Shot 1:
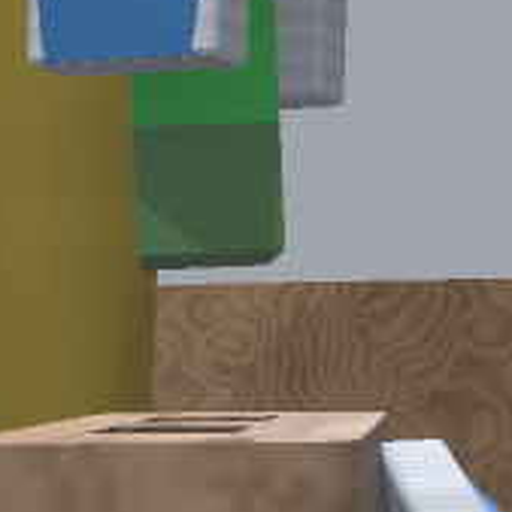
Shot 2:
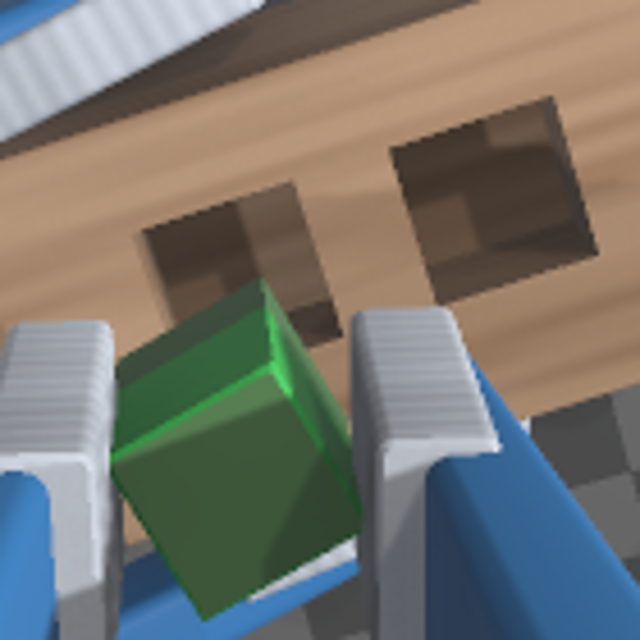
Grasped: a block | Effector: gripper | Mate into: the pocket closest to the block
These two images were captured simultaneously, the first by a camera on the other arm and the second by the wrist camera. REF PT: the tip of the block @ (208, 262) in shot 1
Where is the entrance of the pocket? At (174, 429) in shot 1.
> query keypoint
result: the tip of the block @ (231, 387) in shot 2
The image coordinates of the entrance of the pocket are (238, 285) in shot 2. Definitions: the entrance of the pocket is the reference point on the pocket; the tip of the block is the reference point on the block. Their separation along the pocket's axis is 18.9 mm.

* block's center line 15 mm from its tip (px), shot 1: (202, 127)
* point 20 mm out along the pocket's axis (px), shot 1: (171, 255)
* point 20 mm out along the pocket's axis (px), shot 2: (241, 336)
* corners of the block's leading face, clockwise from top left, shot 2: (123, 361), (259, 281), (338, 413), (204, 490)
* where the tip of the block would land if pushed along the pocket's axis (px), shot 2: (229, 336)
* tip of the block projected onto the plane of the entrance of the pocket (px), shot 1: (210, 430)
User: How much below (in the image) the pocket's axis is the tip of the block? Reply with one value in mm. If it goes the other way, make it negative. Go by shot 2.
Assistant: 5
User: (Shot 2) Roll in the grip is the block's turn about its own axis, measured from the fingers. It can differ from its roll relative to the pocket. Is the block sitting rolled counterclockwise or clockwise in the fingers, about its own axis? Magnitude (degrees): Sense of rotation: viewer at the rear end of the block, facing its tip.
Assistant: 28.5 degrees counterclockwise
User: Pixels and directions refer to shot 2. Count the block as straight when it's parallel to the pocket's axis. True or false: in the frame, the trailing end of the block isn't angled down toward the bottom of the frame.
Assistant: True
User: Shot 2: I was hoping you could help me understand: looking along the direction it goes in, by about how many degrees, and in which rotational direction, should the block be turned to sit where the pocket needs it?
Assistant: 12.3° clockwise
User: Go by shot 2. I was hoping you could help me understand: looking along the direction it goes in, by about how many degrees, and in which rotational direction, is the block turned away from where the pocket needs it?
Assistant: 12.3° counterclockwise
